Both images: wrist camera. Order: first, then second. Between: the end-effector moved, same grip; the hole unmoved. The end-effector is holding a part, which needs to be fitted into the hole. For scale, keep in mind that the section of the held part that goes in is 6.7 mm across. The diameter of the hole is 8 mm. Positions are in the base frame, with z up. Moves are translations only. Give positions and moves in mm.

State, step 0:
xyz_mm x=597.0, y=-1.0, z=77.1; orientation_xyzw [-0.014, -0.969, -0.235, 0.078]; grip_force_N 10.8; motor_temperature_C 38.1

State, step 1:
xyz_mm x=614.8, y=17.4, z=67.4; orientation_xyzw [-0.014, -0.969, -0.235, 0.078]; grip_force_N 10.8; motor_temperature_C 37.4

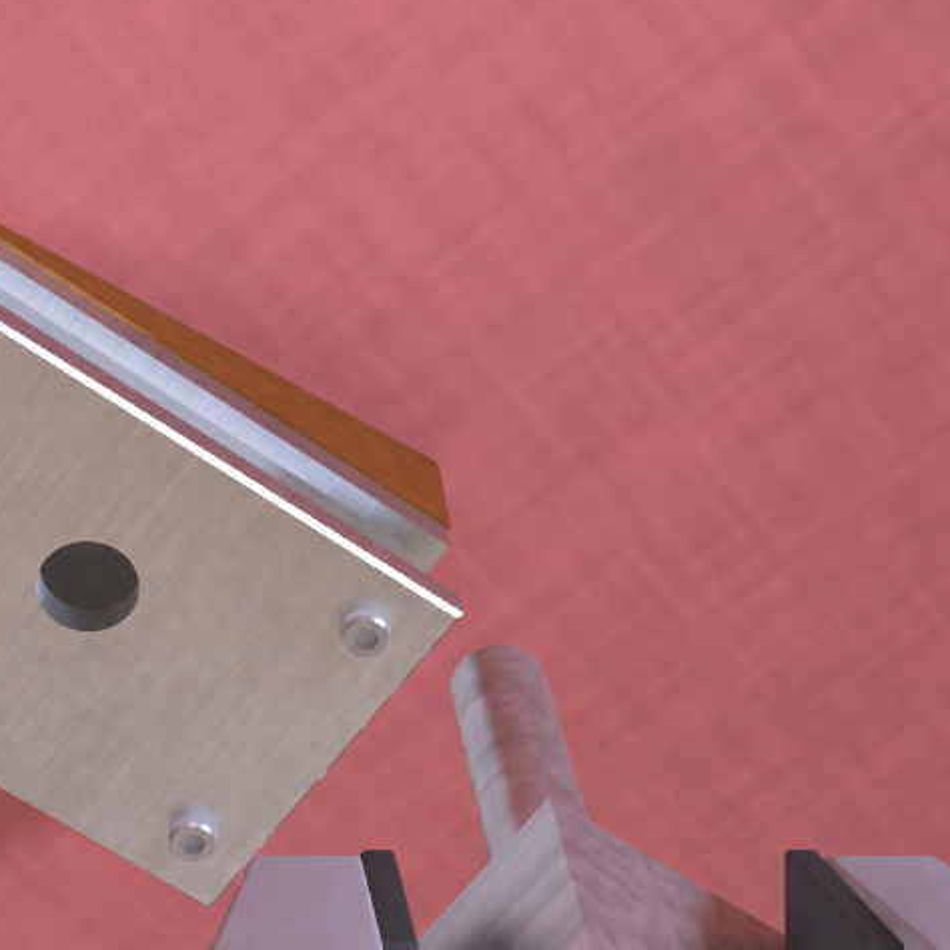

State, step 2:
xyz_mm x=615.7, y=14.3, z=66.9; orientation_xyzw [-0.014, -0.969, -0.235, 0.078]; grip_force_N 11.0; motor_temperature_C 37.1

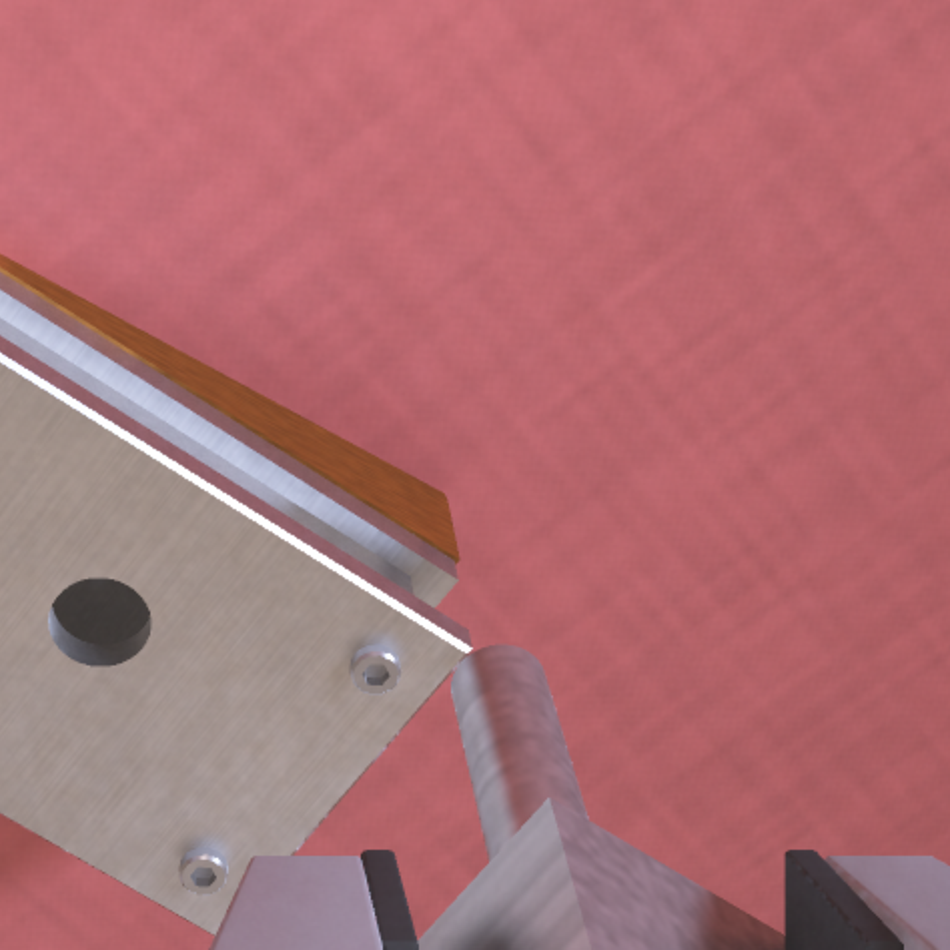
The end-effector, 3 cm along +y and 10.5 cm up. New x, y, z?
x=615.7, y=44.3, z=171.9
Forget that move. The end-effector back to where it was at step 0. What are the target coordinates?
x=597.0, y=-1.0, z=77.1
